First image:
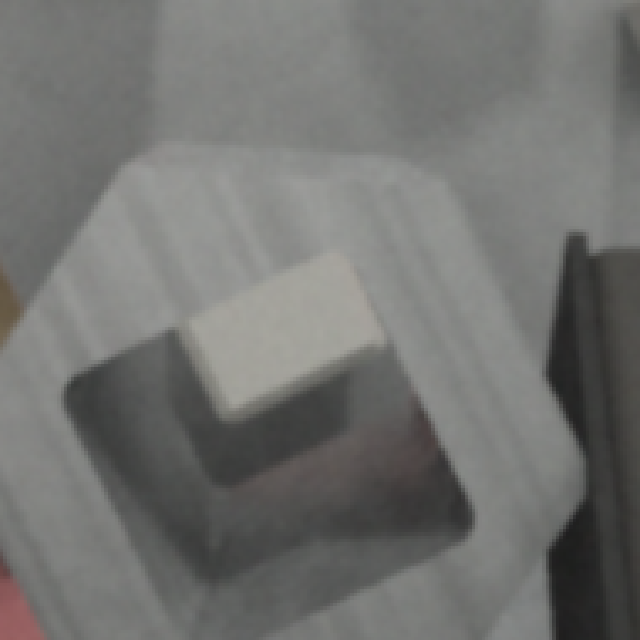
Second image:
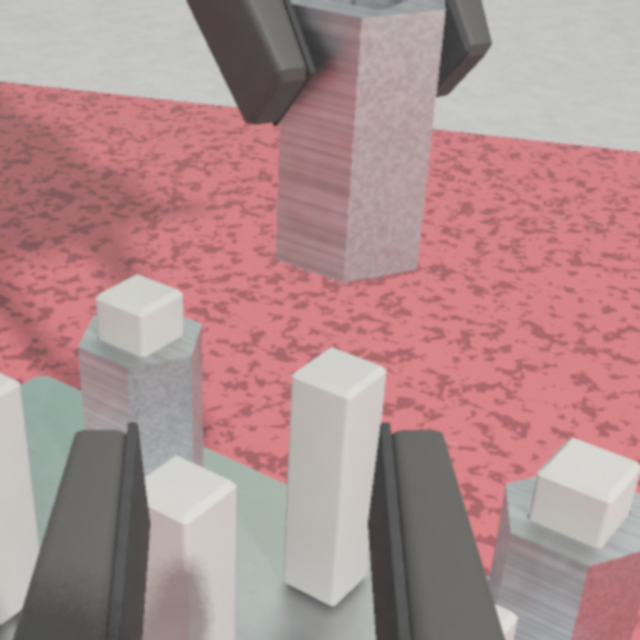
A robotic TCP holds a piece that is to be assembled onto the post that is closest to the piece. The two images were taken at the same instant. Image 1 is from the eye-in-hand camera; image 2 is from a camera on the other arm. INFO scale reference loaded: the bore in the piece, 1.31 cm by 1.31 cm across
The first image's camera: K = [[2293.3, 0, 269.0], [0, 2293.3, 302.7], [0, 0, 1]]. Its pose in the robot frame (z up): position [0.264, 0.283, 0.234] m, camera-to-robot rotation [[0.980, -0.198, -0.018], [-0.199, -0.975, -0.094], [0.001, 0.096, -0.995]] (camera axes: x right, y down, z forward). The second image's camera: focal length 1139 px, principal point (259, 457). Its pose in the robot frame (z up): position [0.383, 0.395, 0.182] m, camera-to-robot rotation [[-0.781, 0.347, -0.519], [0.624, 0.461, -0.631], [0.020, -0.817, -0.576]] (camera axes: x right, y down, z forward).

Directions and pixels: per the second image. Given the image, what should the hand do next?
It's lined up and straight, so slide it straight on.
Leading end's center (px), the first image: (267, 346)
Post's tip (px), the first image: (267, 306)
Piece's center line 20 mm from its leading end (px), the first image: (268, 392)
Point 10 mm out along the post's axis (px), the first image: (267, 322)
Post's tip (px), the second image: (339, 368)
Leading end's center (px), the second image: (347, 248)
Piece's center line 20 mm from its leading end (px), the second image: (356, 130)
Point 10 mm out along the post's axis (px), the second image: (343, 318)
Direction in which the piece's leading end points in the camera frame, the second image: [-0.02, 0.82, 0.58]
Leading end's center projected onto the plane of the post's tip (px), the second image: (339, 368)
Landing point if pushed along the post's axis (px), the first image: (267, 307)
